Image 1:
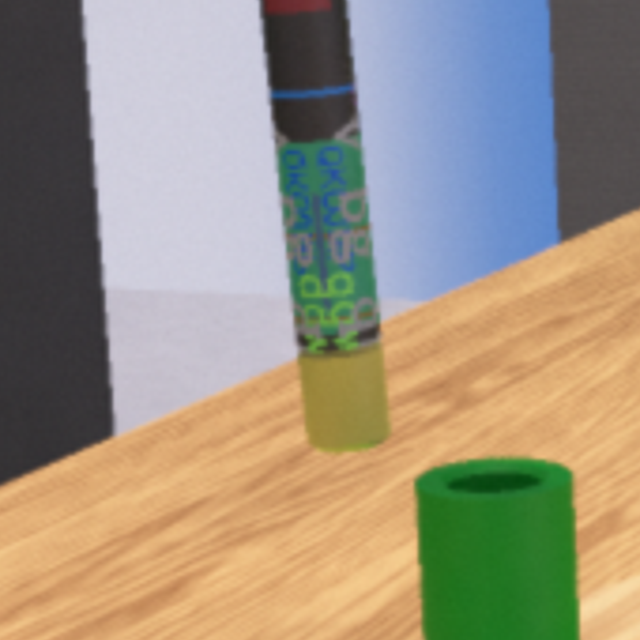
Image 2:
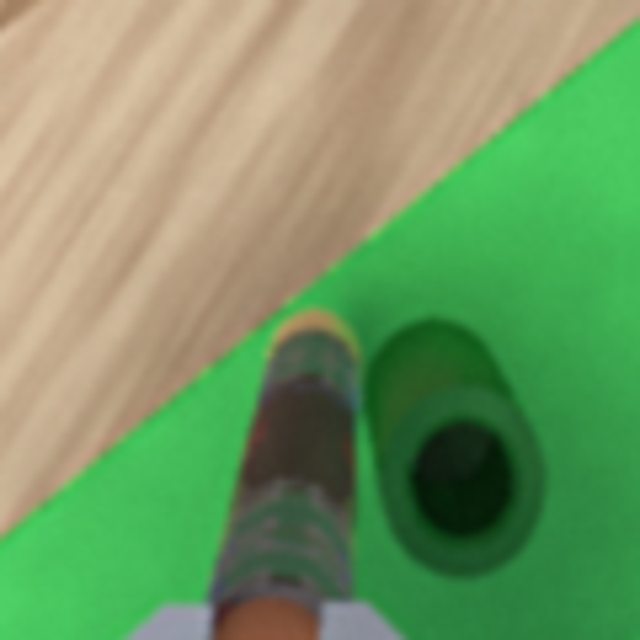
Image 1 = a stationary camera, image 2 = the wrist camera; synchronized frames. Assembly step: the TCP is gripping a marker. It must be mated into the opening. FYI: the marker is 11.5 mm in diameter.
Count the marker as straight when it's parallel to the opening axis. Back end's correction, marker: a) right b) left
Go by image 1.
a

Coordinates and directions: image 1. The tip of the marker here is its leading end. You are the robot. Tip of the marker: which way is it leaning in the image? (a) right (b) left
a

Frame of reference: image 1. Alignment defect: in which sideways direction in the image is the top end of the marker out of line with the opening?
Left

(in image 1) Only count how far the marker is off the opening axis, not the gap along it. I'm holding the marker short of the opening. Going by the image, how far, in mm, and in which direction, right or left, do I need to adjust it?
19 mm, right

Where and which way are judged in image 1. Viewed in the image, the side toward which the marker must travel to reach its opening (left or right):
Right

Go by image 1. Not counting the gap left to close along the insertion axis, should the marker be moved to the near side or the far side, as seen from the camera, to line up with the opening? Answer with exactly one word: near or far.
near

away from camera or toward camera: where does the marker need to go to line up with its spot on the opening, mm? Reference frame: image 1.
toward camera, 14 mm
